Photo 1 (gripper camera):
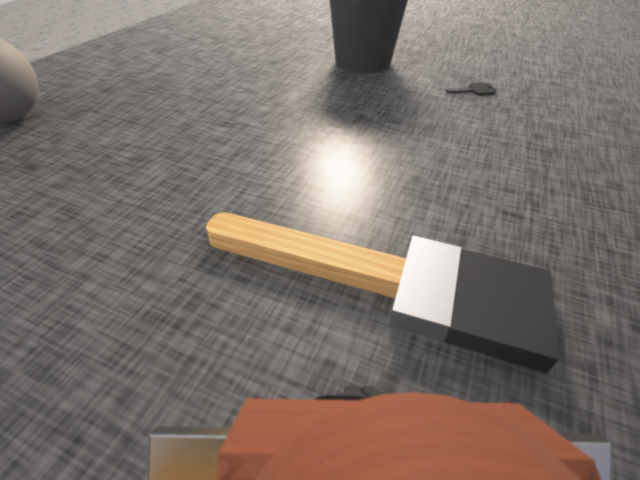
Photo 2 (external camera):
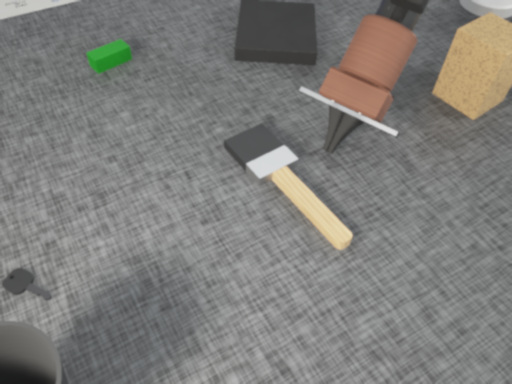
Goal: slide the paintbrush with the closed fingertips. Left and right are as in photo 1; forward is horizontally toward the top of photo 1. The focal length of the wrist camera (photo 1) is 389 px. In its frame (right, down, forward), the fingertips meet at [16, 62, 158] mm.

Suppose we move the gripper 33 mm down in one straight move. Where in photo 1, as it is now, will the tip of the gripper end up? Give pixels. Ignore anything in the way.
[353, 425]

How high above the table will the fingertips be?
-27 mm

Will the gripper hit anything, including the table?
Yes.

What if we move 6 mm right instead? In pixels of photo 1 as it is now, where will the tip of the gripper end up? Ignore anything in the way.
[375, 393]

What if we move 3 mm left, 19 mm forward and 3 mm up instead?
[350, 347]
